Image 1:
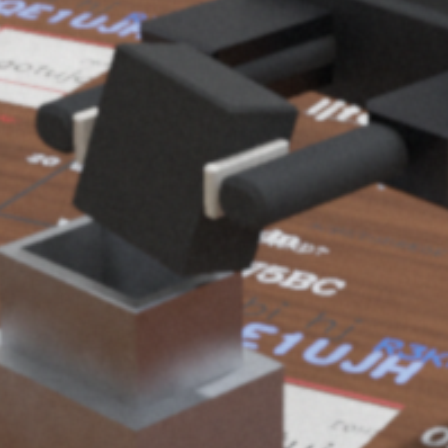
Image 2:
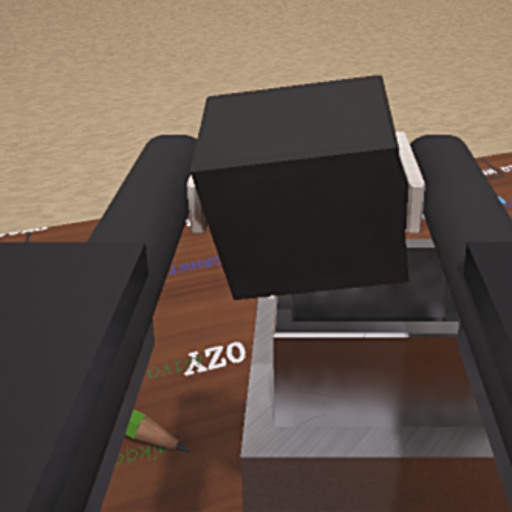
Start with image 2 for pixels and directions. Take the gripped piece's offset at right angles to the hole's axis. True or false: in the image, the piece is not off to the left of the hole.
False
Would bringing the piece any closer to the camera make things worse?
Yes
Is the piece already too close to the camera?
Yes
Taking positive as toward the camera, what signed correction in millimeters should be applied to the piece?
-1.4 mm
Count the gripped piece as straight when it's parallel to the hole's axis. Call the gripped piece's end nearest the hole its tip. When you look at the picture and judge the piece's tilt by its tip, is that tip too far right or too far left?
The tip is too far right.
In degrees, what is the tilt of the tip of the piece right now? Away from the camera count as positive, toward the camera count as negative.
+16°
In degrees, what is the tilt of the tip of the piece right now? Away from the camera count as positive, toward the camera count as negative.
+16°
